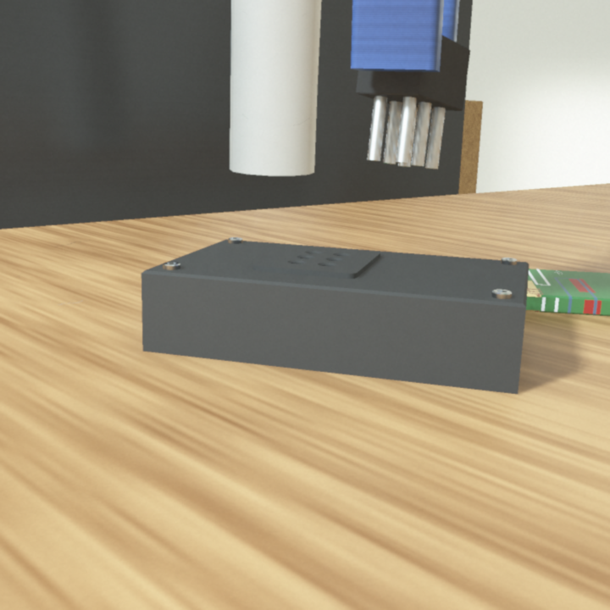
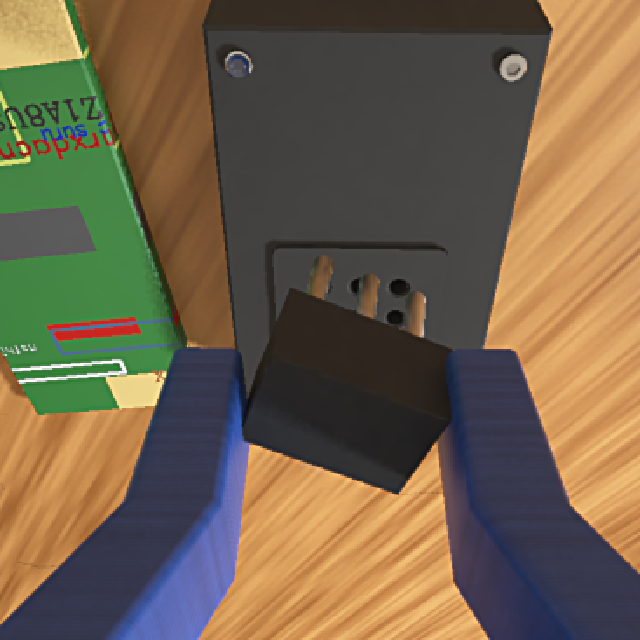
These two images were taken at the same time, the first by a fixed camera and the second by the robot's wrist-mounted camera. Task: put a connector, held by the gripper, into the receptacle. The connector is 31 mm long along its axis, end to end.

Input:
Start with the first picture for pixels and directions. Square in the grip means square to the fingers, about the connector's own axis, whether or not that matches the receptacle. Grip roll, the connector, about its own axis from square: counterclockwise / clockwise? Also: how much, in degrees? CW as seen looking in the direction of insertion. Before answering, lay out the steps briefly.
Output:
Across its tip, its midline runs from (385, 163) to (421, 165)
Square in the fingers, that would run from (383, 162) to (423, 166)
So it's rolled about 21° clockwise
=> 21 deg clockwise
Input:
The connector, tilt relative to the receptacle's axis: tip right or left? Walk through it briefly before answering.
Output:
Tip at (403, 164)
20 mm back along its center line: (413, 83)
If it were straight, that would be at (408, 82)
The difference has a component of 5.6 px right
At about 4.06 px/mm, that's 5.6 / 4.06 = 1.4 mm
Its tail end leans asin(1.4 / 20) = 4° that way, so its tip points left
=> left
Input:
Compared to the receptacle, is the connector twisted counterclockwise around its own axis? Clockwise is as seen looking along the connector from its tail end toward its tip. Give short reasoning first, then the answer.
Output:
Across its tip, its midline runs from (385, 163) to (421, 165)
Matched to the receptacle, that would run from (383, 162) to (423, 166)
So it's rolled about 20° clockwise
=> no
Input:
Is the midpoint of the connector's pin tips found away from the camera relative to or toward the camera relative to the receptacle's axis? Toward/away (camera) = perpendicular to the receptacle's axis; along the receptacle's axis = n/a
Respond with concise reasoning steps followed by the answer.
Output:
The first picture: tip at (403, 164), receptacle at (320, 258)
The second picture: tip at (360, 300), receptacle at (358, 303)
Let g be the gap along the axis, d the offset away from the first picture's camera, and s the offset to the right in the first picture
s ≈ 20.3 mm
In the first picture it looks 24.2 mm out along the axis: 0.98 g + 0.18 d - 0.01 s = 24.2
In the second picture it looks 0.4 mm across the axis (right is positive): -0.99 d - 0.14 s = 0.4
Solving: g = 25.5 mm, d = -3.3 mm
=> toward
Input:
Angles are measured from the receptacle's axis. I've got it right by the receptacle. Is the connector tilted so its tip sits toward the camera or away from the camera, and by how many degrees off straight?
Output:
Tip toward the camera, 6°
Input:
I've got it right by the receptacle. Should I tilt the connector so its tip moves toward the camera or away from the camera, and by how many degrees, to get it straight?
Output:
Tip away from the camera, 6°
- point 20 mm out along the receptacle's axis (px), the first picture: (322, 181)
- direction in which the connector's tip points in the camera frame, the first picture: [-0.11, 0.98, 0.14]
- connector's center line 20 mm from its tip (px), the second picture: (347, 379)
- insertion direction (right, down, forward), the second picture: [0.02, -0.72, 0.69]
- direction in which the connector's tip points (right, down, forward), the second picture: [0.14, -0.68, 0.72]
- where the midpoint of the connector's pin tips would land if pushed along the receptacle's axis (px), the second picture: (358, 216)
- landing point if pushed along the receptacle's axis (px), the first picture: (397, 263)
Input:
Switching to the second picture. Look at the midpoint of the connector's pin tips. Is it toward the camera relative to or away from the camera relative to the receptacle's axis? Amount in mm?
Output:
20.5 mm toward
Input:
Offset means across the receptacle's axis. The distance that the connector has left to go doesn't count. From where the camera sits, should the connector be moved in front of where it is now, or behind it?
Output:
behind
